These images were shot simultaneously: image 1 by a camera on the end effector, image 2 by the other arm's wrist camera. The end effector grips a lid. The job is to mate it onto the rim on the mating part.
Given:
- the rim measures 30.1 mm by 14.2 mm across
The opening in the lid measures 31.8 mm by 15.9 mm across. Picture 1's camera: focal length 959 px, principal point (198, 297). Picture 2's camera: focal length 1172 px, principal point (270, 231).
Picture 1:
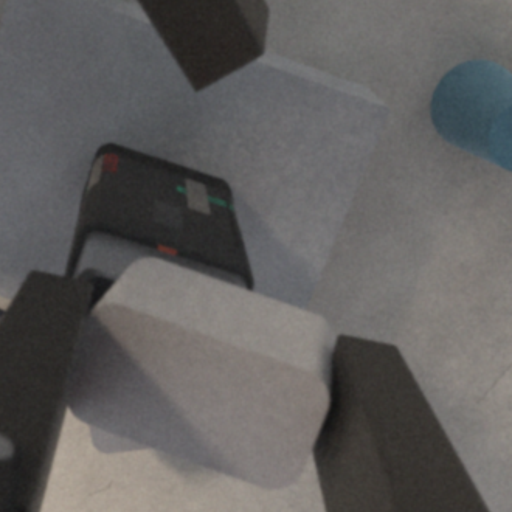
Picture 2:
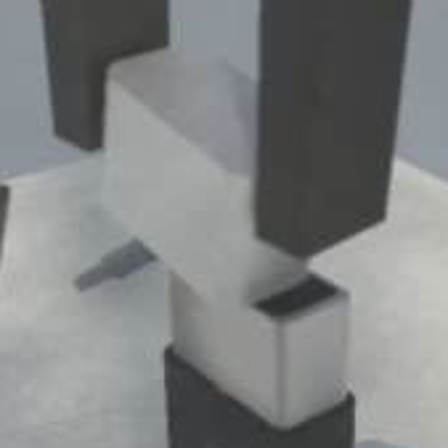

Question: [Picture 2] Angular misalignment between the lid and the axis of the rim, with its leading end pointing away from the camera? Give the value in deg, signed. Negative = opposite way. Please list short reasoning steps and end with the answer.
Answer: If it were straight, the lid would be seen about 63° from end-on
It's seen about 53° from end-on
Its back end leans 63 - 53 = 10° towards the camera, so its leading end points away from the camera
Final answer: 10
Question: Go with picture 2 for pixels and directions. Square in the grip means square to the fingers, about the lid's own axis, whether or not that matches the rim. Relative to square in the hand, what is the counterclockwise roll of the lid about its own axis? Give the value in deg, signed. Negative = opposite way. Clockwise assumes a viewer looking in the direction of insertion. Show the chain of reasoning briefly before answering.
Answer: Across its leading end, its midline runs from (153, 254) to (248, 216)
Square in the fingers, that would run from (156, 256) to (245, 214)
So it's rolled about 4° clockwise
Final answer: -4
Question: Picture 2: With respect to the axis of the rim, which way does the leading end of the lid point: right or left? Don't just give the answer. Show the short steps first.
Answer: Leading end at (202, 234)
20 mm back along its center line: (215, 127)
If it were straight, that would be at (198, 115)
The difference has a component of 17.2 px right
At about 6.82 px/mm, that's 17.2 / 6.82 = 2.5 mm
Its back end leans asin(2.5 / 20) = 7° that way, so its leading end points left
Final answer: Left
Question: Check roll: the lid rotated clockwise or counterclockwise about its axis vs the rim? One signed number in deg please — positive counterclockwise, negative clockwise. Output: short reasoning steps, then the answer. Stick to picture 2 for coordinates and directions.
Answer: Across its leading end, its midline runs from (153, 254) to (248, 216)
Matched to the rim, that would run from (151, 252) to (249, 218)
So it's rolled about 2° counterclockwise
Final answer: 2
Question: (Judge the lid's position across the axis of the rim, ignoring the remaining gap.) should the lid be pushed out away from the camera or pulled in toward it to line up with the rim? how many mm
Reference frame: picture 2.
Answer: pulled in toward the camera, 5.2 mm
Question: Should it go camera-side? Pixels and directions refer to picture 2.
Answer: Yes.
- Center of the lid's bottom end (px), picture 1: (218, 338)
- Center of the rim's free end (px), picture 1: (158, 330)
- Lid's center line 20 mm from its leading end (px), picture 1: (198, 388)
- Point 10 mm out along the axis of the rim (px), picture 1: (158, 358)
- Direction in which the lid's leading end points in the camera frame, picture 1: [0.16, -0.31, 0.94]
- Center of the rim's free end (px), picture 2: (255, 271)
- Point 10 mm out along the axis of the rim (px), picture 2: (254, 213)
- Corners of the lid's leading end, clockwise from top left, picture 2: (89, 195), (183, 163), (320, 275), (224, 319)
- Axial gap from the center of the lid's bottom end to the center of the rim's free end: 4.0 mm
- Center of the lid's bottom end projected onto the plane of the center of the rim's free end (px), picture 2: (203, 257)
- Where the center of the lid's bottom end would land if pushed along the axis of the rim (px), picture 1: (217, 328)
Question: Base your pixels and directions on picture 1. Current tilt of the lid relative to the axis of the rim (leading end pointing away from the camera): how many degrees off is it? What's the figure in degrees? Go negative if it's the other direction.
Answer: 5
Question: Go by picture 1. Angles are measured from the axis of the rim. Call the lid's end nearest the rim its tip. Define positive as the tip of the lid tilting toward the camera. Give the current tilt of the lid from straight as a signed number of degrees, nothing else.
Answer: -5
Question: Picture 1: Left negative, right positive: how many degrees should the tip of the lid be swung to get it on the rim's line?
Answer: -12°
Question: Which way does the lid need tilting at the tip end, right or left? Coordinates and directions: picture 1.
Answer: Left
